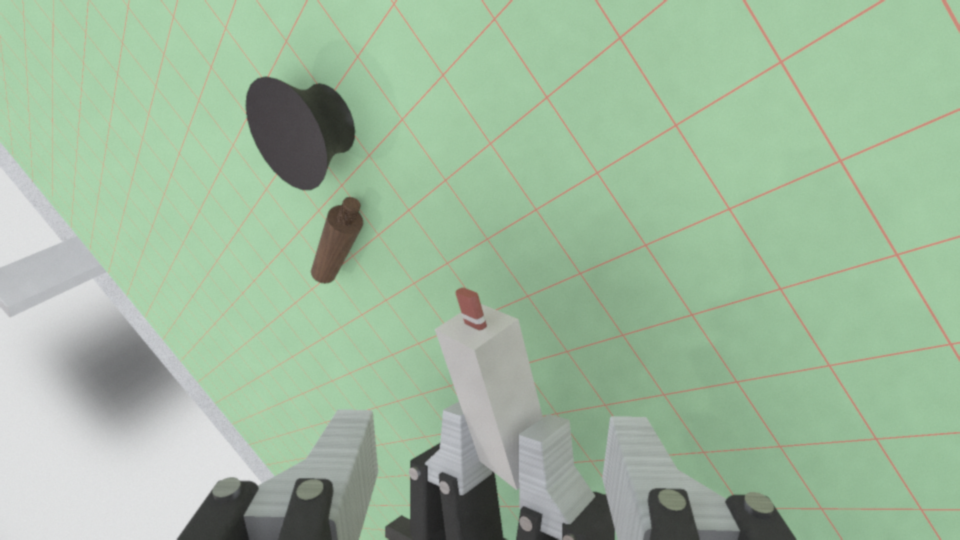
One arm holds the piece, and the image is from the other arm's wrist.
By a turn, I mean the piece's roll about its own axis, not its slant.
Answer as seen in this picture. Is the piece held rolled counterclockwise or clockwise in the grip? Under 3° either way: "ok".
Clockwise

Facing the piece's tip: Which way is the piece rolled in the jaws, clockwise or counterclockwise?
Clockwise
